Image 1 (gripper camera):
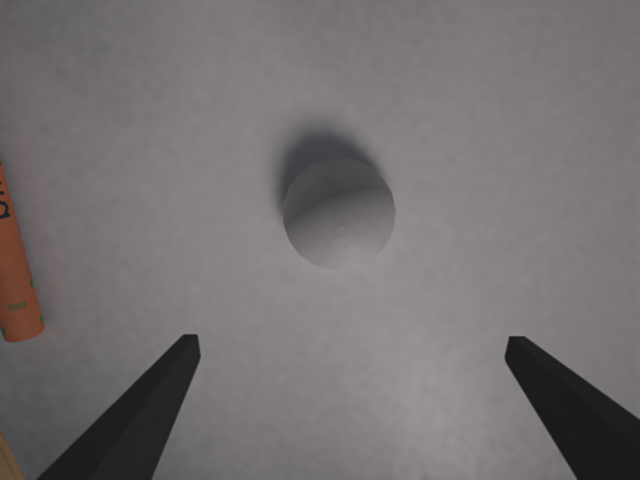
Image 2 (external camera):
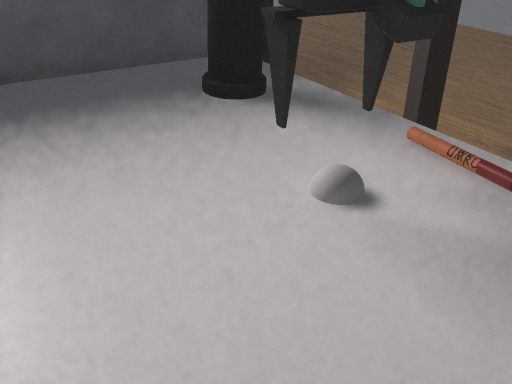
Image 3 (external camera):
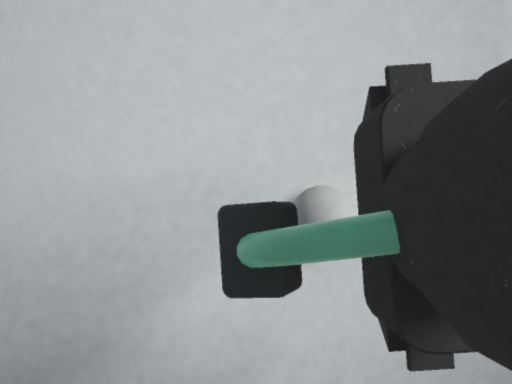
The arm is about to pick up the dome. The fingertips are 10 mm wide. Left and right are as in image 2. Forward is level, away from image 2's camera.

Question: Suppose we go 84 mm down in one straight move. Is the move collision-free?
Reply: No
